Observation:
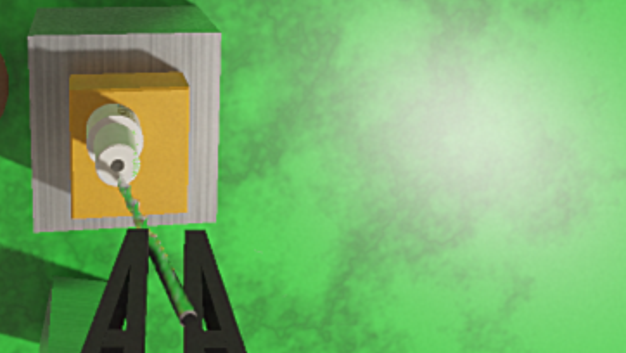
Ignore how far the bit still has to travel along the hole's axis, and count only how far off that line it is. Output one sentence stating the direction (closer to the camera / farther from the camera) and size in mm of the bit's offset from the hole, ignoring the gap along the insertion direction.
The bit is 3.1 mm farther from the camera.
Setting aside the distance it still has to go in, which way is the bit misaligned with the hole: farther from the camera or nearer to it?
Farther
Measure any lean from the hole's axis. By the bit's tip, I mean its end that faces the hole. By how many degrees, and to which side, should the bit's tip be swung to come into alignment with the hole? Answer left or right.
8 degrees, right
